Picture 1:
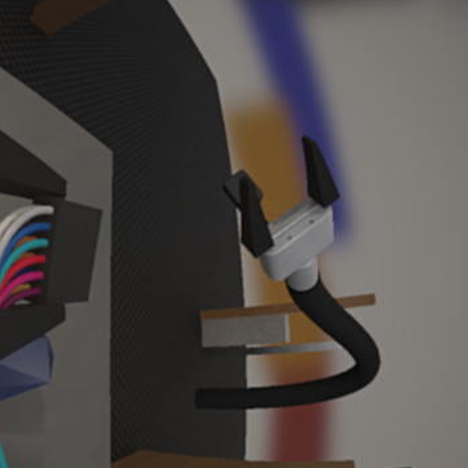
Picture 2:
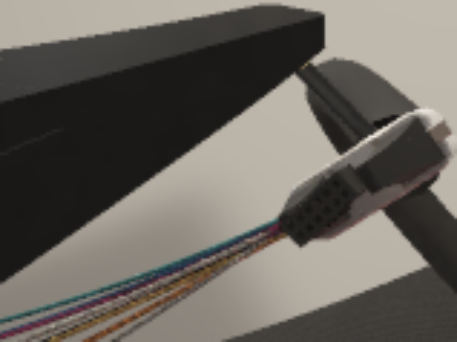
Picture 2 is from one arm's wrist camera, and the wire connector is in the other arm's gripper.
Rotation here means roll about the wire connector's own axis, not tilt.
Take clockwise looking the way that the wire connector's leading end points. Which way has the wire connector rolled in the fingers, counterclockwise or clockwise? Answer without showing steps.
Clockwise
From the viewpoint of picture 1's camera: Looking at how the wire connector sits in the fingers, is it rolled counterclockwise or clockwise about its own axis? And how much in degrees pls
11 degrees clockwise
